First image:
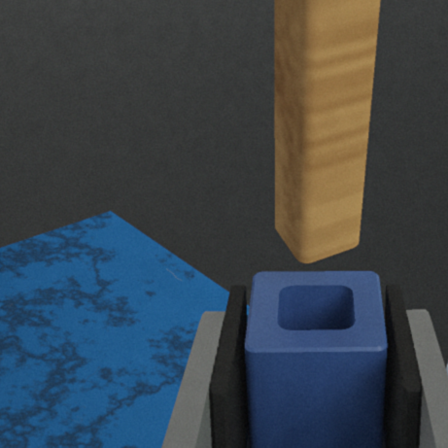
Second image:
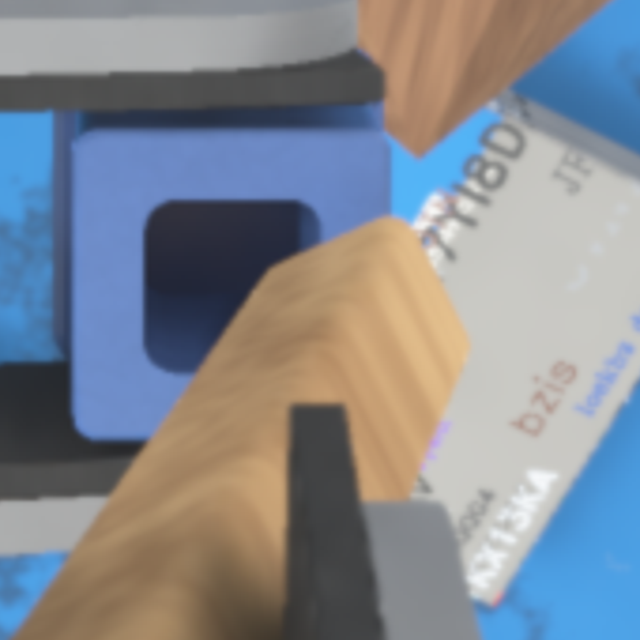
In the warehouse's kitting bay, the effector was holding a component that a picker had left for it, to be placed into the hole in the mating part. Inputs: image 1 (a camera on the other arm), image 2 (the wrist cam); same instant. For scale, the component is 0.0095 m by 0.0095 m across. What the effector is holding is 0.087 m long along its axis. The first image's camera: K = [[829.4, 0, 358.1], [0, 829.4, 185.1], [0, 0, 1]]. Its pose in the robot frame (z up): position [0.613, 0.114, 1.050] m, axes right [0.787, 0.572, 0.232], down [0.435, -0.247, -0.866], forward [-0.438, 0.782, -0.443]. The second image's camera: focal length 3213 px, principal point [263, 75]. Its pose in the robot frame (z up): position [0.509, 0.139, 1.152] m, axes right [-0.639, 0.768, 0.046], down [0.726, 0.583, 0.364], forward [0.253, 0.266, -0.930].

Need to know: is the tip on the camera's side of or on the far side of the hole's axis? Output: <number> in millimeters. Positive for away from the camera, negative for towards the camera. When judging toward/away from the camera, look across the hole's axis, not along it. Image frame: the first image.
7

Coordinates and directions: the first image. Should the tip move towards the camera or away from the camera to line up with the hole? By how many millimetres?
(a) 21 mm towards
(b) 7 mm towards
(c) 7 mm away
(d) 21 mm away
b

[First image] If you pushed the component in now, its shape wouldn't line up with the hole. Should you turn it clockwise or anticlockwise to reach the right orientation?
Turn it clockwise.

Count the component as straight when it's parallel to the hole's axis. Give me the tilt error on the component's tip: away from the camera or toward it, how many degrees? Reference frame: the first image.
Away from the camera, 13°

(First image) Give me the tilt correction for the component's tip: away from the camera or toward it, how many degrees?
Toward the camera, 13°

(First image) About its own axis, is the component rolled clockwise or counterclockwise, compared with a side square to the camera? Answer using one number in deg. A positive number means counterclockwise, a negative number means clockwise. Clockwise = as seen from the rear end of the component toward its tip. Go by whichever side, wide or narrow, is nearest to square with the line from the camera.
29

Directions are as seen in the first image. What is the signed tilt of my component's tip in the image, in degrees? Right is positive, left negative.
-2°

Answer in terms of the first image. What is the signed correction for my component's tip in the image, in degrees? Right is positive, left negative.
2°

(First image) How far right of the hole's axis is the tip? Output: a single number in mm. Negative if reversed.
0
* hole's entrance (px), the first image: [316, 306]
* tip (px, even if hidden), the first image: [316, 236]
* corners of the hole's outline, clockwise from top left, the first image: [279, 285], [352, 285], [355, 329], [276, 330]
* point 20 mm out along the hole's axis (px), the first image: [316, 175]
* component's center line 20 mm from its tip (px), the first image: [321, 120]
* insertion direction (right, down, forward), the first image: [-0.02, 0.89, 0.46]
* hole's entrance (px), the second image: [232, 286]
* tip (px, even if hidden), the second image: [367, 314]
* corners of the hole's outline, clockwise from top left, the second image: [143, 199], [322, 198], [320, 373], [142, 374]
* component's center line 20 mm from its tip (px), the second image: [309, 419]
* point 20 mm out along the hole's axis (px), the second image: [249, 374]
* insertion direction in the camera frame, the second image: [-0.05, -0.16, 0.99]
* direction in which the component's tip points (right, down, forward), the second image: [0.17, -0.19, 0.97]
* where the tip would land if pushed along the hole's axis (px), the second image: [357, 286]
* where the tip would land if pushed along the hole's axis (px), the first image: [316, 277]

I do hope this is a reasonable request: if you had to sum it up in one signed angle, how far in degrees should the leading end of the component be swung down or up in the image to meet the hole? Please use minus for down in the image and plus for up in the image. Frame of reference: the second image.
-2°

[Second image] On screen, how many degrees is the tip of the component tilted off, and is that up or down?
2°, up
